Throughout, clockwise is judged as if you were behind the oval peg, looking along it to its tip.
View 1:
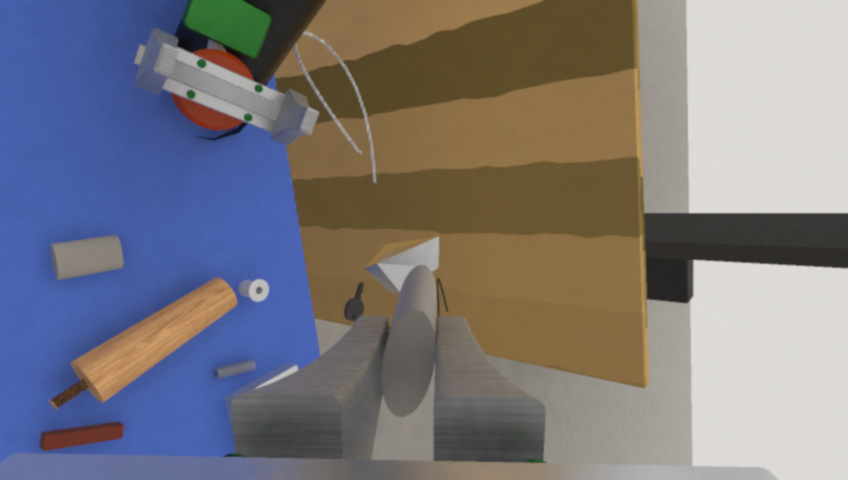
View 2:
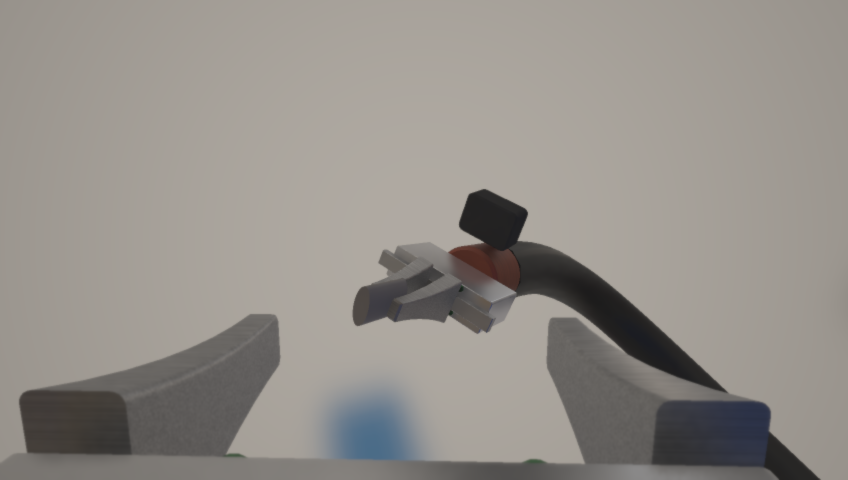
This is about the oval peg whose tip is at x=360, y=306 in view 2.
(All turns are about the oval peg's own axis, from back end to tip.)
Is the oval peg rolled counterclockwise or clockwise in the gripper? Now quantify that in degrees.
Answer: 9° clockwise
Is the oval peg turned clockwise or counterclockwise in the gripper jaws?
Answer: Clockwise
